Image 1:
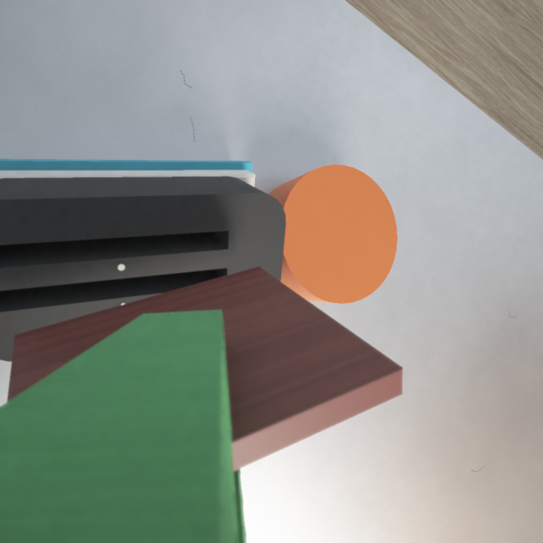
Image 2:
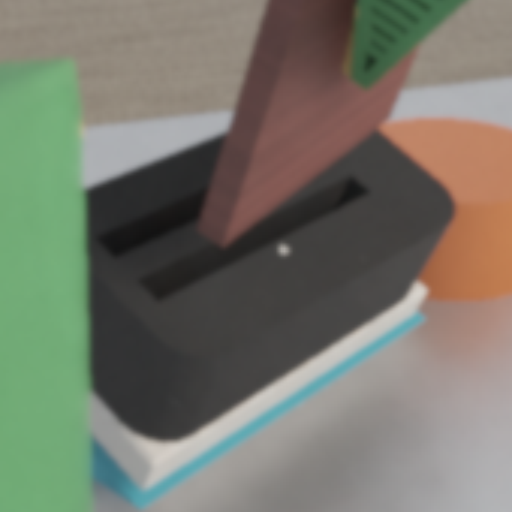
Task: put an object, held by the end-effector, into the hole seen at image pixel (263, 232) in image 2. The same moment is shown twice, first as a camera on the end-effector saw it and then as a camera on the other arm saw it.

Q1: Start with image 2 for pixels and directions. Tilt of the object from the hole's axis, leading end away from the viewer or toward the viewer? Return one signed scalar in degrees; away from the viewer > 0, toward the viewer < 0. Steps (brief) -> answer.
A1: Leading end at (302, 169)
20 mm back along its center line: (331, 90)
If it were straight, that would be at (336, 94)
The difference has a component of 2.2 px away from the viewer
At about 2.82 px/mm, that's 2.2 / 2.82 = 0.8 mm
Its rear end leans asin(0.8 / 20) = 2° that way, so its leading end points toward the viewer
So: -2
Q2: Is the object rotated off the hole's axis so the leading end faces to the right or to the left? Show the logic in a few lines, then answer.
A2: Leading end at (302, 169)
20 mm back along its center line: (331, 90)
If it were straight, that would be at (336, 94)
The difference has a component of 6.1 px to the left
At about 5.12 px/mm, that's 6.1 / 5.12 = 1.2 mm
Its rear end leans asin(1.2 / 20) = 3° that way, so its leading end points to the right
So: right
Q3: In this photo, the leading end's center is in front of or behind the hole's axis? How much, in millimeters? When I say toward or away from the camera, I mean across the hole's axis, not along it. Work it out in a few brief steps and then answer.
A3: Image 2: leading end at (302, 169), hole at (263, 232)
Image 1: leading end at (151, 306), hole at (122, 288)
Let g be the gap along the axis, d the offset away from image 2's camera, and s the offset to the right in image 2
s ≈ 2.1 mm
In image 2 it looks 15.2 mm out along the axis: 0.76 g + 0.65 d = 15.2
In image 1 it looks 5.5 mm across the axis (right is positive): 0.98 d + 0.22 s = 5.5
Solving: g = 15.6 mm, d = 5.1 mm
So: 5.1 mm behind
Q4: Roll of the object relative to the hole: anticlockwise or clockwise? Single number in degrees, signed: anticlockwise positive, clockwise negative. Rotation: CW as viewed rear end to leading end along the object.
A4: +10
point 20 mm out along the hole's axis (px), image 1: (133, 318)
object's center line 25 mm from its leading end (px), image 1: (173, 346)
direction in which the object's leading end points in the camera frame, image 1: [-0.44, -0.30, 0.85]
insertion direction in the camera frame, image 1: [-0.43, -0.37, 0.82]
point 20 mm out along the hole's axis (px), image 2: (294, 163)
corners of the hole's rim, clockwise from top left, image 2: (136, 280), (351, 175), (371, 192), (157, 302)
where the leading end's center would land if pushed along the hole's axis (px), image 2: (279, 222)
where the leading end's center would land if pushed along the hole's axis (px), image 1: (140, 284)
